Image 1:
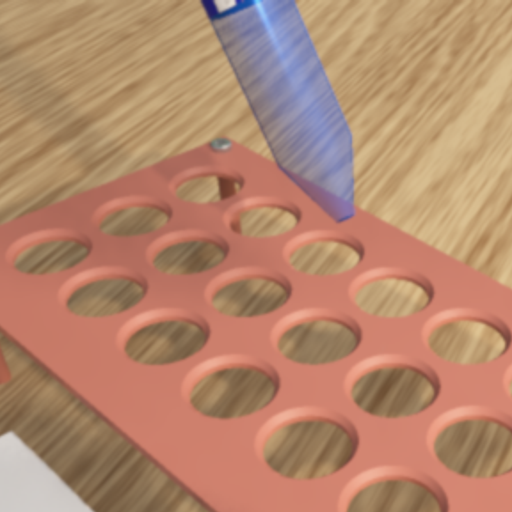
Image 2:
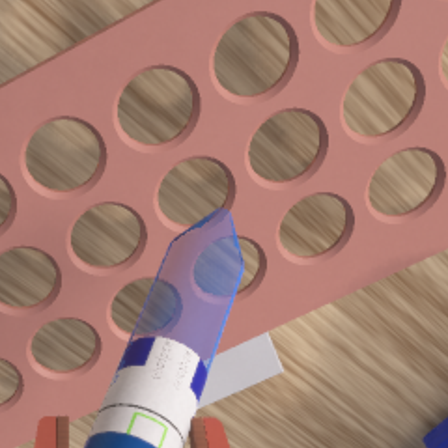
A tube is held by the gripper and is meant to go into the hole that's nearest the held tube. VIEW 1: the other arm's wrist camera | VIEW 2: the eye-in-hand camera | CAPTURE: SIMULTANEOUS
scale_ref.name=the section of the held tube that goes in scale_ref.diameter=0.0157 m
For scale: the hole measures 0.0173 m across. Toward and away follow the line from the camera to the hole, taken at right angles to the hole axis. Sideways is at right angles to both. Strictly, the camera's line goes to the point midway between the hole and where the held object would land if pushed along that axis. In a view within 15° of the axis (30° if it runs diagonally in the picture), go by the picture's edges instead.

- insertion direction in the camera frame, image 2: [-0.11, -0.60, 0.79]
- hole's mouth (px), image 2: [194, 195]
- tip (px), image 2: [222, 215]
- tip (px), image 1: [345, 218]
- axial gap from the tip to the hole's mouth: 27.1 mm
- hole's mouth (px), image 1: [316, 335]
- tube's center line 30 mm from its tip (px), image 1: [279, 71]
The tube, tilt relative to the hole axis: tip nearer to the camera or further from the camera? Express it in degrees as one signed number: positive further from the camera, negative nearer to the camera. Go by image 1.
-23
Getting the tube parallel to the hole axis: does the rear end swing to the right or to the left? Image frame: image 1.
right
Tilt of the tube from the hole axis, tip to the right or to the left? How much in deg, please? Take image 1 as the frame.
right, 21 degrees
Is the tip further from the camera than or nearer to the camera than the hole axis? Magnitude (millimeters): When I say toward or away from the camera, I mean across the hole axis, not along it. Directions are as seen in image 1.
further, 2.9 mm
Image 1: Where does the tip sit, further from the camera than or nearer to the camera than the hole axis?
further
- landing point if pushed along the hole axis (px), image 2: [193, 164]
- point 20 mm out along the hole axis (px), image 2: [214, 234]
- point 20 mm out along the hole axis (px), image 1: [310, 258]
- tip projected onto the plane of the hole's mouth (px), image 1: [350, 325]
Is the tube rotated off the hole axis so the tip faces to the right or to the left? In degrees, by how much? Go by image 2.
right, 31 degrees
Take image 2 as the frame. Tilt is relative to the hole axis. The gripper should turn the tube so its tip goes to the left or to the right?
So the tip goes to the left.
